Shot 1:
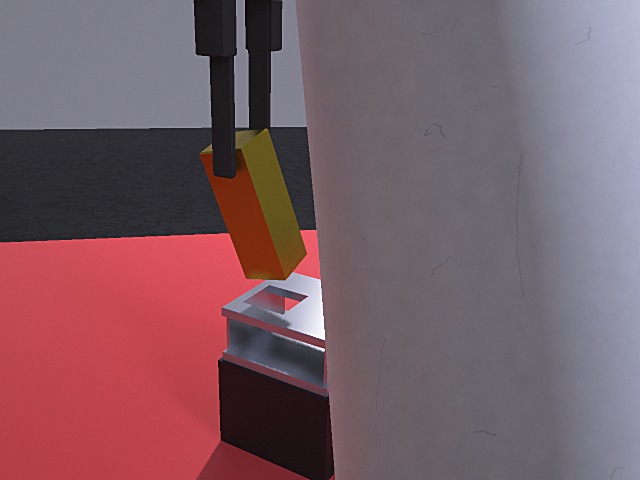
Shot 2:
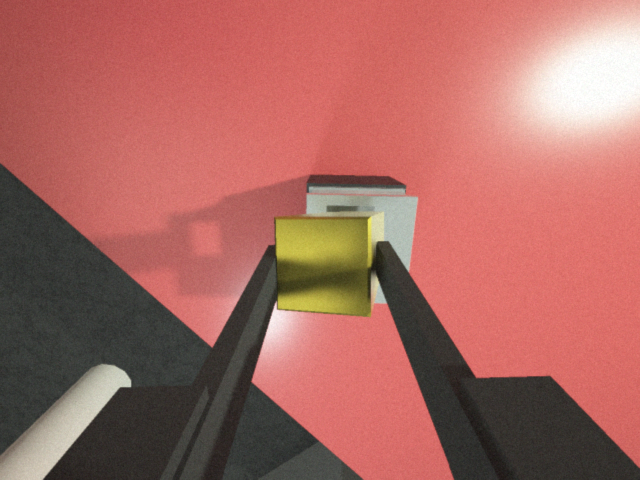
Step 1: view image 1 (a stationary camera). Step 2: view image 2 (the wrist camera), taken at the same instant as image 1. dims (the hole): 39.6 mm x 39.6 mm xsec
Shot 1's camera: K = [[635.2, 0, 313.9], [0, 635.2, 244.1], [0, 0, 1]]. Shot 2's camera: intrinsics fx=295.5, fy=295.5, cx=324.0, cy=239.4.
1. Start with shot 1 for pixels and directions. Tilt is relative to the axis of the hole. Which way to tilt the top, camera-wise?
Away from the camera.
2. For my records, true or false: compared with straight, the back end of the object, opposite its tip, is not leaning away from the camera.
True
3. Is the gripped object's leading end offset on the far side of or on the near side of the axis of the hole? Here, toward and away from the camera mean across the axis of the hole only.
Far side
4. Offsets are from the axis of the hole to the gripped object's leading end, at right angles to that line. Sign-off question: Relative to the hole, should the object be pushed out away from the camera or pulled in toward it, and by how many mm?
In toward the camera, 4 mm
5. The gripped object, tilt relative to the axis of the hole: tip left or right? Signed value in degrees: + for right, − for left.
17
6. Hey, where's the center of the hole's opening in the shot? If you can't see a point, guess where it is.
(275, 299)
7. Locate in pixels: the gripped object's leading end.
(277, 267)
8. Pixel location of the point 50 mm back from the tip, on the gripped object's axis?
(259, 214)
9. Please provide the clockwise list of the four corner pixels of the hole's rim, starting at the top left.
(242, 302), (269, 285), (308, 296), (283, 314)
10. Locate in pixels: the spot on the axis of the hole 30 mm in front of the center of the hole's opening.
(276, 265)
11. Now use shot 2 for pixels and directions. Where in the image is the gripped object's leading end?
(357, 237)
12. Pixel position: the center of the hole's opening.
(349, 229)
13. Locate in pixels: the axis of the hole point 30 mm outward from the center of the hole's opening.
(352, 240)
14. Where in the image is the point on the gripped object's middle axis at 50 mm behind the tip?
(347, 245)
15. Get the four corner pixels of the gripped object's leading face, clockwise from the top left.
(334, 213), (382, 213), (381, 261), (334, 260)
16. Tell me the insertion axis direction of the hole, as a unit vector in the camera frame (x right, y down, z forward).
[0.00, -0.31, 0.95]
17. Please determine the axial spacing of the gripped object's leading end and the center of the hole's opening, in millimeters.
27 mm
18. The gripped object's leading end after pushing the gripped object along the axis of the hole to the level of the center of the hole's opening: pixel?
(354, 227)
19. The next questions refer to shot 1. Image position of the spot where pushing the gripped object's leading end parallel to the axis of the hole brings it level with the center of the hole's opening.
(277, 296)
